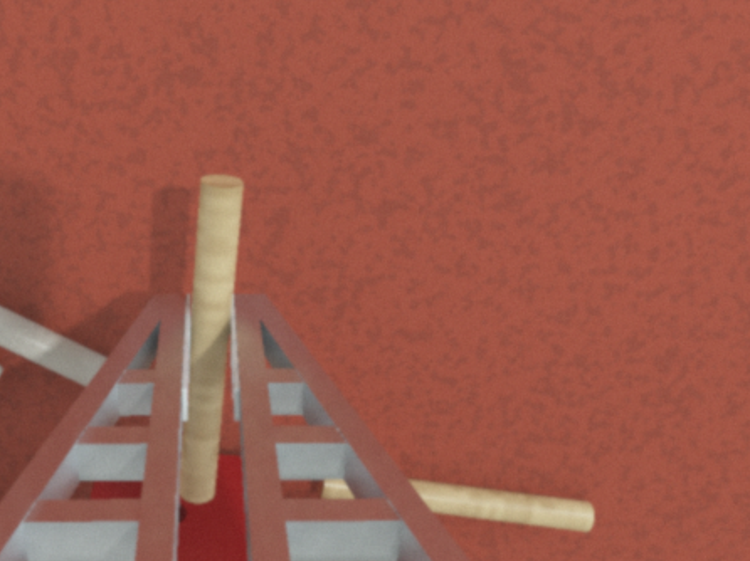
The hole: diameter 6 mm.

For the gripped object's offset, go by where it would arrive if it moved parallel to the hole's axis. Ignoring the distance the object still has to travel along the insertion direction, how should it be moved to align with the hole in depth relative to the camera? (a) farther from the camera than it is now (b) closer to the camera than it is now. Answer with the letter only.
a
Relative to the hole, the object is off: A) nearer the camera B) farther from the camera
A
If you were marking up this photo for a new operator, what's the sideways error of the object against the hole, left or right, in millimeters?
Right, 4 mm
